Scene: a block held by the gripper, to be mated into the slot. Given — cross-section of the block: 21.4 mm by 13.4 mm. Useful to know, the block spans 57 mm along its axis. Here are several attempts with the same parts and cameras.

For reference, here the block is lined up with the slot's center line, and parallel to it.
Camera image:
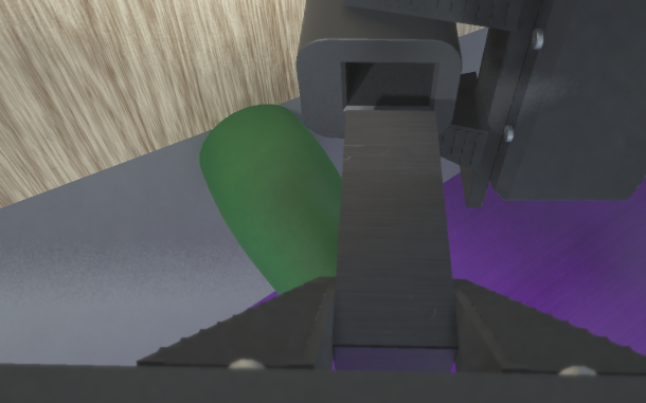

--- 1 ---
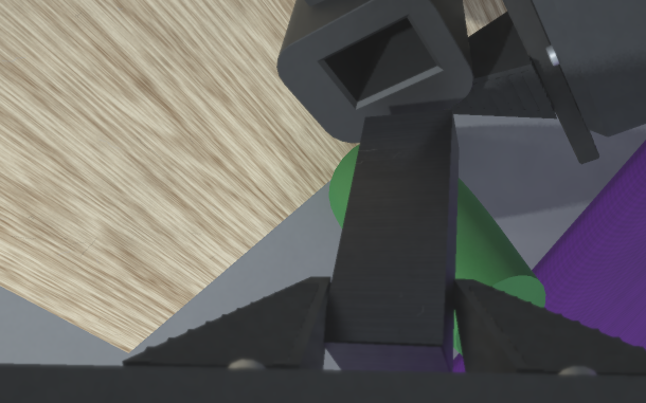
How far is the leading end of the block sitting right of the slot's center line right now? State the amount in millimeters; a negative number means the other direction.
8.5
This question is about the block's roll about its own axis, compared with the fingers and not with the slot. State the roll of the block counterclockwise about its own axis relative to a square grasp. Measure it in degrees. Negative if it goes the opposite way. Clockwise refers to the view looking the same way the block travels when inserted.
14.0
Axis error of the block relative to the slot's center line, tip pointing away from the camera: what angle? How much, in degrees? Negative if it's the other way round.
-2.6

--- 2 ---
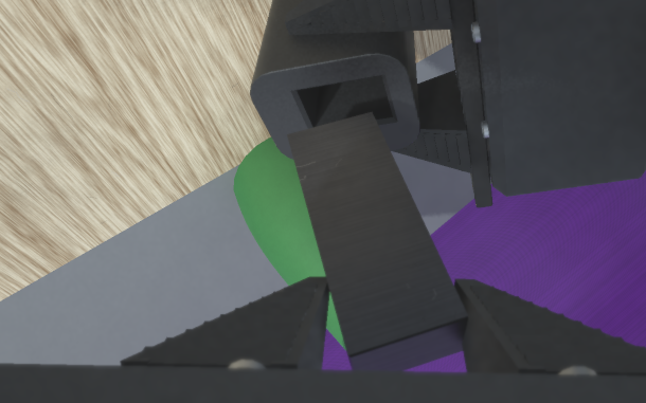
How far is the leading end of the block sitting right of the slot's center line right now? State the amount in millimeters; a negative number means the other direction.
-2.5
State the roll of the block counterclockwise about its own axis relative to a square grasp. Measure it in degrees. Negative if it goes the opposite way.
5.8
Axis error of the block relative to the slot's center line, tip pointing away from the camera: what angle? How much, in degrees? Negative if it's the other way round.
5.6

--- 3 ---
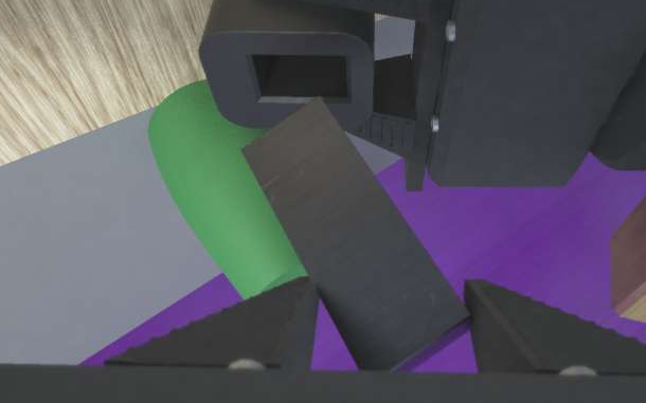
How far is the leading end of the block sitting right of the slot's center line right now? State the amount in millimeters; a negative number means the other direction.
-0.8
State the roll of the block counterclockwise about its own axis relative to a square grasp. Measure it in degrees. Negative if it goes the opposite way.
18.5

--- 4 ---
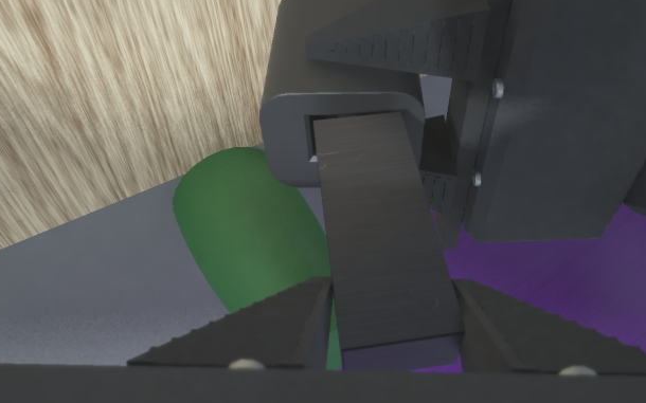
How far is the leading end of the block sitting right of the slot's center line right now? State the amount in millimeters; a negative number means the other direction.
0.9
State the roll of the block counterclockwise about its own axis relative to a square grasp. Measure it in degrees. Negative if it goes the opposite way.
0.0
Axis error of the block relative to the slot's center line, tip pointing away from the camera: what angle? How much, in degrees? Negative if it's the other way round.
-0.1

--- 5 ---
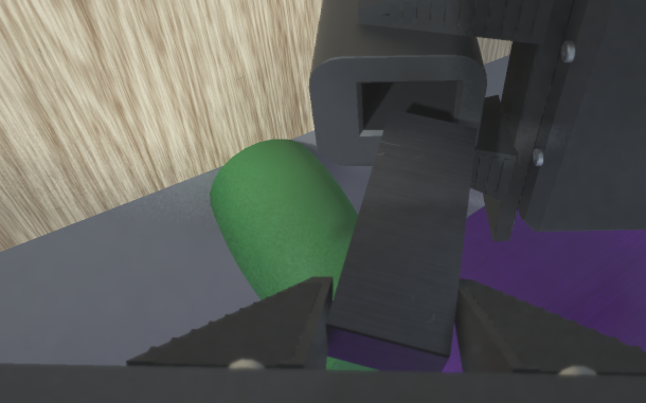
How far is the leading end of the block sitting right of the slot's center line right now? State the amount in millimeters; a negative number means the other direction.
4.4
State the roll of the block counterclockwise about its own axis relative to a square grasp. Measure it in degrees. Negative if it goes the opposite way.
-5.2
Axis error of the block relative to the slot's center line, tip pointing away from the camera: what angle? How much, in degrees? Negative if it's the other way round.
-0.4

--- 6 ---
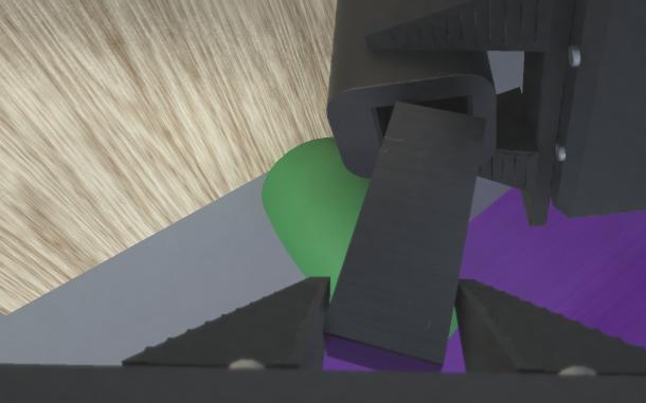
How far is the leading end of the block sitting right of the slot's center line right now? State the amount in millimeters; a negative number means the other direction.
3.4
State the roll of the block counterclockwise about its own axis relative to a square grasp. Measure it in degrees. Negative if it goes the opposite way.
0.4
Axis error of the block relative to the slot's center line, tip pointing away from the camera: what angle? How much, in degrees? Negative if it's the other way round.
-0.9

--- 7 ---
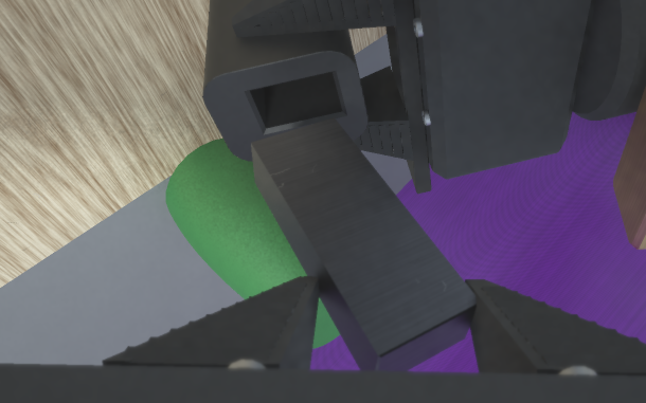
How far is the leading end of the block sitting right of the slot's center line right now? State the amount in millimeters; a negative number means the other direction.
-2.3
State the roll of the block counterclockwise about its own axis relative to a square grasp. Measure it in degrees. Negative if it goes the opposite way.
-5.0
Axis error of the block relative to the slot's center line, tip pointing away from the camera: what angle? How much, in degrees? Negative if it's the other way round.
2.4
